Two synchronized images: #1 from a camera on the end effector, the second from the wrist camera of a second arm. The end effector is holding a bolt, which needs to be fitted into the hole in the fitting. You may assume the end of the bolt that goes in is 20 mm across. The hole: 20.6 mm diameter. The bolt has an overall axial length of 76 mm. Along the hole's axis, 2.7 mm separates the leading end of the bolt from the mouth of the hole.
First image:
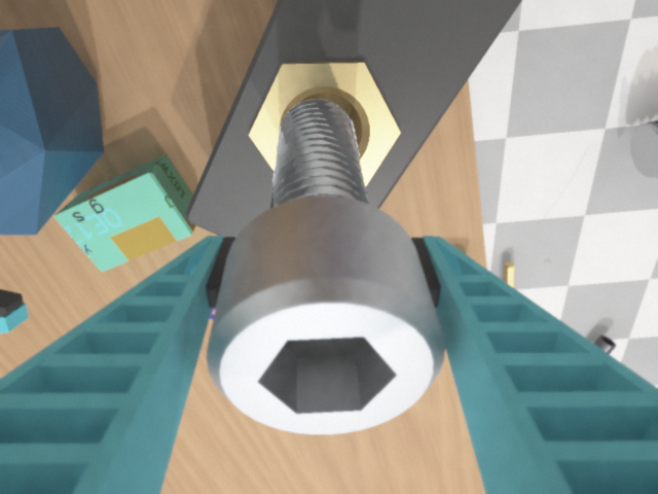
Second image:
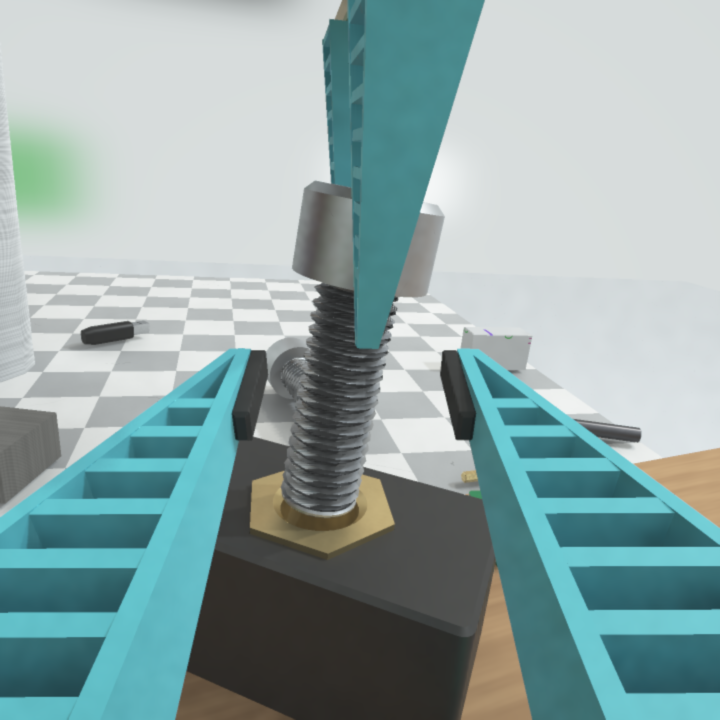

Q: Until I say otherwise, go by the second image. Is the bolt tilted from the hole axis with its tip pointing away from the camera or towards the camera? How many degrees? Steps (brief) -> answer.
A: Tip at (318, 497)
30 mm back along its center line: (339, 388)
If it were straight, that would be at (325, 389)
The difference has a component of 2.1 px away from the camera
At about 1.63 px/mm, that's 2.1 / 1.63 = 1.3 mm
Its back end leans asin(1.3 / 30) = 2° that way, so its tip points towards the camera
Answer: Towards, 2°

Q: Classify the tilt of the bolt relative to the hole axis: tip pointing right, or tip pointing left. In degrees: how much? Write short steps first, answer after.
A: Tip at (318, 497)
30 mm back along its center line: (339, 388)
If it were straight, that would be at (325, 389)
The difference has a component of 13.4 px right
At about 4.2 px/mm, that's 13.4 / 4.2 = 3.2 mm
Its back end leans asin(3.2 / 30) = 6° that way, so its tip points left
Answer: Left, 6°

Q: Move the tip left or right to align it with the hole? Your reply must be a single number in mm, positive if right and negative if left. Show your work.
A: Tip at (318, 497), hole at (320, 501)
Gap along the axis ≈ 2.7 mm
Pushed straight in, it lands at (317, 506)
Its miss has a component of 2.2 px left
Scale that way ≈ 3.87 px/mm
Offset = 2.2 / 3.87 = 0.6 mm
Answer: 0.6

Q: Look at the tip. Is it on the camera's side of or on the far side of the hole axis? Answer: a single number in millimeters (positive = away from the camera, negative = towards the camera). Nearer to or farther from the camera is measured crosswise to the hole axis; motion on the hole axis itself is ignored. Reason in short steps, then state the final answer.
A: The second image: tip at (318, 497), hole at (320, 501)
The first image: tip at (316, 134), hole at (324, 134)
Let g be the gap along the axis, d the offset away from the second image's camera, and s the offset to the right in the second image
s ≈ -0.6 mm
In the second image it looks 1.0 mm out along the axis: 0.83 g + 0.56 d = 1.0
In the first image it looks -2.1 mm across the axis (right is positive): 0.99 d - 0.11 s = -2.1
Solving: g = 2.7 mm, d = -2.2 mm
Answer: -2.2
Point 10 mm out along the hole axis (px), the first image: (324, 146)
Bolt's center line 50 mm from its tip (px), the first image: (321, 252)
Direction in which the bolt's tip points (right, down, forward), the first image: [-0.04, -0.61, 0.79]
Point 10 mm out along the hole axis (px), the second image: (322, 468)
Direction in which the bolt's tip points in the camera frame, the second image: [-0.19, 0.94, 0.29]
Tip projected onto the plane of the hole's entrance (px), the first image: (316, 131)

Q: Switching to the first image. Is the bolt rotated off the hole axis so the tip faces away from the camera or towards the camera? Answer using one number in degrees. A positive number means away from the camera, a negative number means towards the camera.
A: -6

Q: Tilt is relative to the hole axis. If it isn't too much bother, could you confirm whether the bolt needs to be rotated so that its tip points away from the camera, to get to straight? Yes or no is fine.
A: Yes
